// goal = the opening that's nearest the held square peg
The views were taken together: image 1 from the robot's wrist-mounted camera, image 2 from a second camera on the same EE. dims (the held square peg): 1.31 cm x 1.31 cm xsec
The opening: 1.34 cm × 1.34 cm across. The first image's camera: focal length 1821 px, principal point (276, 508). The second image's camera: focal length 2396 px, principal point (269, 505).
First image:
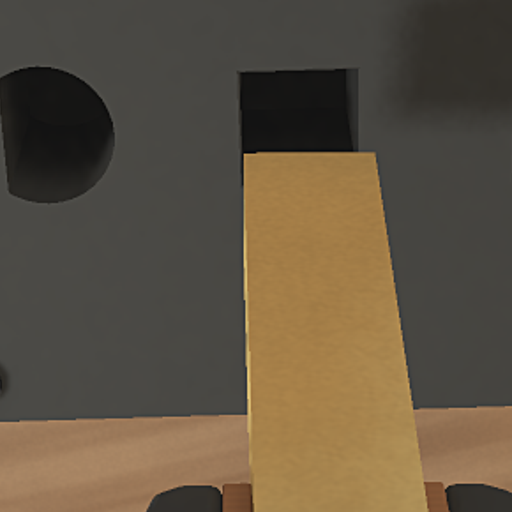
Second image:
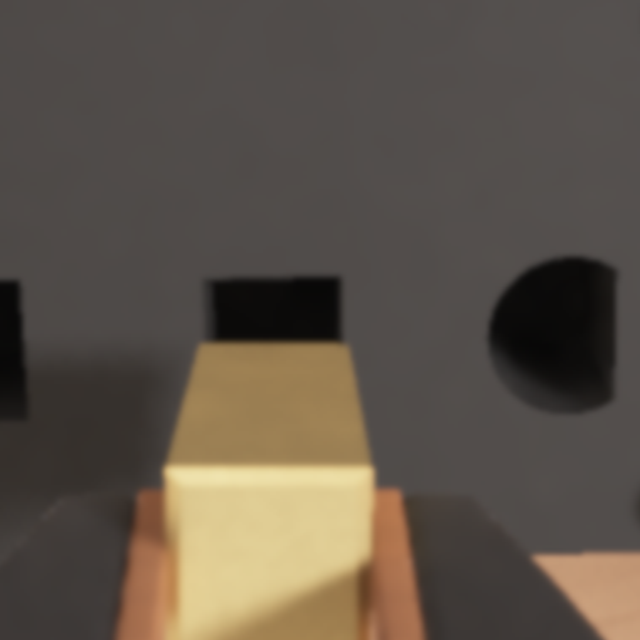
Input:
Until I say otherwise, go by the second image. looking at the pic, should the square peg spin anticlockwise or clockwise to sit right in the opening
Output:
anticlockwise
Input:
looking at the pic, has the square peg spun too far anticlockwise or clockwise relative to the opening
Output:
clockwise
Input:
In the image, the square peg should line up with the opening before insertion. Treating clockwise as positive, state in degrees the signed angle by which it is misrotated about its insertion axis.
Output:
+2°
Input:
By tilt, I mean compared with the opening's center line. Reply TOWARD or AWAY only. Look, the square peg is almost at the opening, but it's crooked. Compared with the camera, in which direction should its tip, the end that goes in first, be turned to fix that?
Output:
TOWARD
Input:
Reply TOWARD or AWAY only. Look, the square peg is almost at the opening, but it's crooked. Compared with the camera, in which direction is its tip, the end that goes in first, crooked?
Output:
AWAY
